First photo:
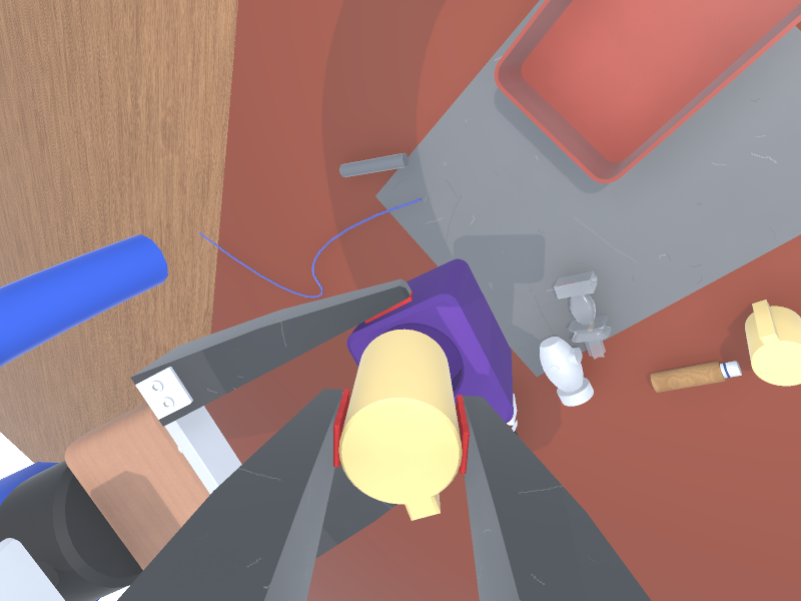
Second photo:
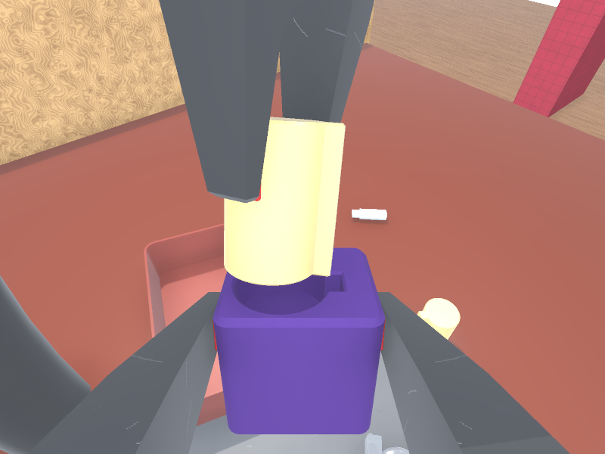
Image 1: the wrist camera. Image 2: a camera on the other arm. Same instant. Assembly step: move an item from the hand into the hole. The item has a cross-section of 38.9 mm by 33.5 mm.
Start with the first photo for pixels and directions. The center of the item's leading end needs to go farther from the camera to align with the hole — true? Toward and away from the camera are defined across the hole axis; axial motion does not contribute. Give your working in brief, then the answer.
The first photo: leading end at [403, 370], hole at [415, 368]
The second photo: leading end at [270, 265], hole at [281, 280]
Let g be the gap along the axis, d the offset away from the first photo's camera, and s the offset to the right in the first photo
s ≈ -3.7 mm
In the first photo it looks 2.4 mm out along the axis: 0.47 g + 0.88 d + 0.02 s = 2.4
In the second photo it looks 5.8 mm out along the axis: 0.81 g - 0.46 d + 0.37 s = 5.8
Solving: g = 8.0 mm, d = -1.5 mm
Answer: Yes
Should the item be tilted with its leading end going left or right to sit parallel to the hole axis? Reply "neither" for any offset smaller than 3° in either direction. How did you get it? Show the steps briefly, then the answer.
Leading end at [403, 370]
50 mm back along its center line: [400, 450]
If it were straight, that would be at [368, 451]
The difference has a component of 29.1 px right
At about 3.65 px/mm, that's 29.1 / 3.65 = 8.0 mm
Its back end leans asin(8.0 / 50) = 9° that way, so its leading end points left
Answer: Right
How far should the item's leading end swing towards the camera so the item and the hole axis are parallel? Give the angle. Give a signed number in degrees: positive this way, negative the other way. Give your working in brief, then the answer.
Leading end at [403, 370]
50 mm back along its center line: [400, 450]
If it were straight, that would be at [368, 451]
The difference has a component of 12.0 px closer to the camera
At about 2.99 px/mm, that's 12.0 / 2.99 = 4.0 mm
Its back end leans asin(4.0 / 50) = 5° that way, so its leading end points farther from the camera
Answer: 5
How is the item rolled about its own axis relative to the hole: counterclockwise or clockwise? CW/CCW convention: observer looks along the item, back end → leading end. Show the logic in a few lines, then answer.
Across its leading end, its midline runs from [364, 382] to [444, 358]
Matched to the hole, that would run from [367, 387] to [441, 352]
So it's rolled about 9° clockwise
Answer: Clockwise
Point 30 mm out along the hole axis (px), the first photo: [399, 408]
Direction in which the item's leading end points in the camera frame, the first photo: [0.04, -0.28, 0.96]
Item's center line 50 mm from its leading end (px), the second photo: [276, 124]
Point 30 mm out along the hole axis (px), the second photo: [279, 209]
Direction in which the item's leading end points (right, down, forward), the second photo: [-0.07, 0.95, 0.30]
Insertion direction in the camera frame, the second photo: [0.00, 0.89, 0.45]
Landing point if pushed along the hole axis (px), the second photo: [271, 283]
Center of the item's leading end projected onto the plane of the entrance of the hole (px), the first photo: [408, 361]
